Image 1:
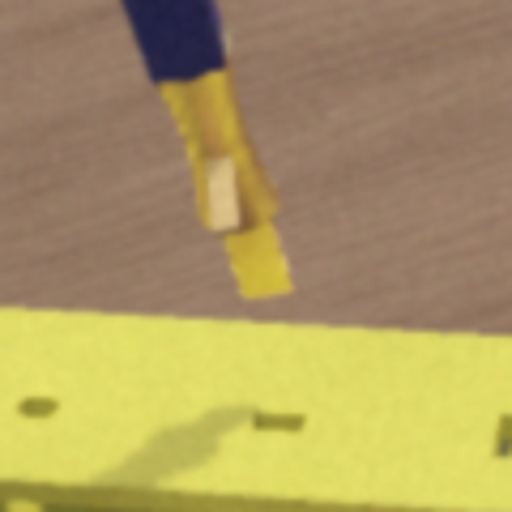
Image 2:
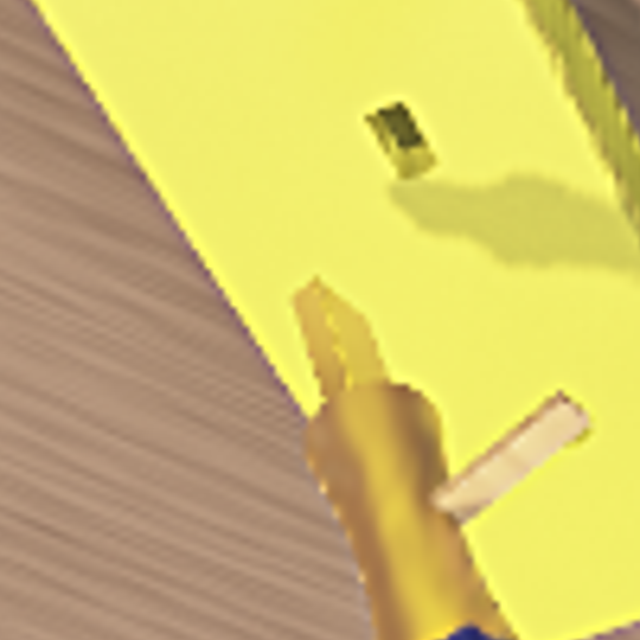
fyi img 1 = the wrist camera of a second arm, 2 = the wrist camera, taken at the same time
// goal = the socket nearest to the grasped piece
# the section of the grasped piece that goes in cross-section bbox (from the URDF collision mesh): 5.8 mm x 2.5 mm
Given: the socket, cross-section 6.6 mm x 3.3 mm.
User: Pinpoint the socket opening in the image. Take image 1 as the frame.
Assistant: (278, 422)
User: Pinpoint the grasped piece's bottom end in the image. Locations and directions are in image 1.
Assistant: (268, 287)
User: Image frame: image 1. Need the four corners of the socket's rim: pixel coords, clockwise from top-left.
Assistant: (255, 411), (307, 415), (302, 433), (249, 429)
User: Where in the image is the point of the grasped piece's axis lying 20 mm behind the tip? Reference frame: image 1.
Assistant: (227, 170)
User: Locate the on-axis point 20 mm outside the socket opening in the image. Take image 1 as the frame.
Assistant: (256, 291)
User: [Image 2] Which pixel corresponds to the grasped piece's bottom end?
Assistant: (329, 307)
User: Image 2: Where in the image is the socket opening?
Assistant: (402, 141)
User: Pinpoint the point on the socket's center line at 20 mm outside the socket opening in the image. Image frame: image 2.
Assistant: (404, 311)
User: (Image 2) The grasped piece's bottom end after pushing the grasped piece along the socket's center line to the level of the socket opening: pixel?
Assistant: (333, 174)
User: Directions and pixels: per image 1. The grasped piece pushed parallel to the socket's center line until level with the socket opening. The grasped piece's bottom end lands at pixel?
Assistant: (285, 390)
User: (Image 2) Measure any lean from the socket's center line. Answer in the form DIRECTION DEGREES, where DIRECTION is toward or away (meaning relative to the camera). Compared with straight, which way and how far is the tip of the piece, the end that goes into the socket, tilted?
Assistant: away 3
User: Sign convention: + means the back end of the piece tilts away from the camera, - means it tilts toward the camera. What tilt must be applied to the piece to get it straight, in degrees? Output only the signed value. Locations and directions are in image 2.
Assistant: +3
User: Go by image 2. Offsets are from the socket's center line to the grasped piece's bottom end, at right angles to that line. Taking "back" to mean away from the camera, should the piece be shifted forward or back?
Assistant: forward
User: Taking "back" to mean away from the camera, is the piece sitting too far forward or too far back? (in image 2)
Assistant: too far back
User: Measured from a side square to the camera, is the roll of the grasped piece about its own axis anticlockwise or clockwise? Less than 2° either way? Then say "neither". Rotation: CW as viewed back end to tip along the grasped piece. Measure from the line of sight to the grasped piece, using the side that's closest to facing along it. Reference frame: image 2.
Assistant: Anticlockwise
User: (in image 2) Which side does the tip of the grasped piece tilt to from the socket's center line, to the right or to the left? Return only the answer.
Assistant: Left
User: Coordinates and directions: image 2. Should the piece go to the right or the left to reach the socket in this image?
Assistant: The right
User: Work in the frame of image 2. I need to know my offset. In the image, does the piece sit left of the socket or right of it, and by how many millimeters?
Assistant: Left of it, 5.1 mm
